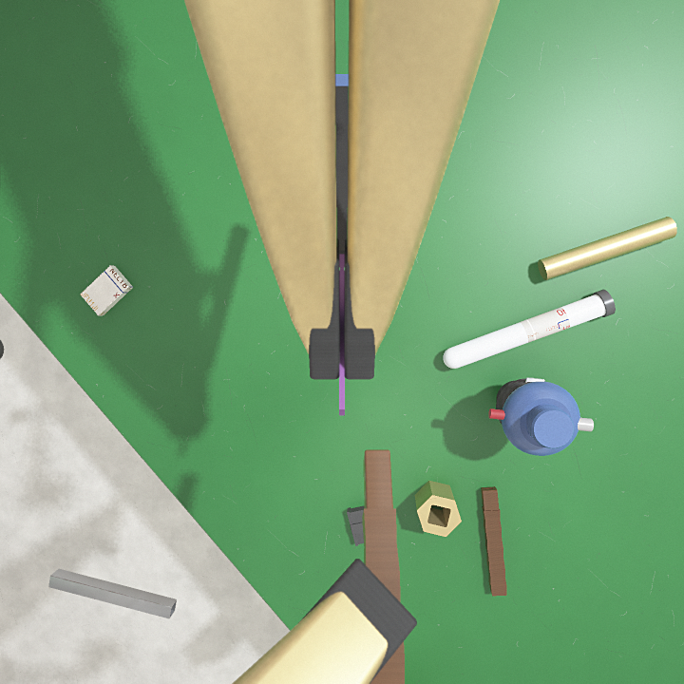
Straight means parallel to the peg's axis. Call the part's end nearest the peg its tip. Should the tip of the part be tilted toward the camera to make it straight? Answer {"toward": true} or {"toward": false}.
{"toward": true}
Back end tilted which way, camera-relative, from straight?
Toward the camera.
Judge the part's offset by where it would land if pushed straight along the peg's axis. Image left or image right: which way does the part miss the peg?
Image right
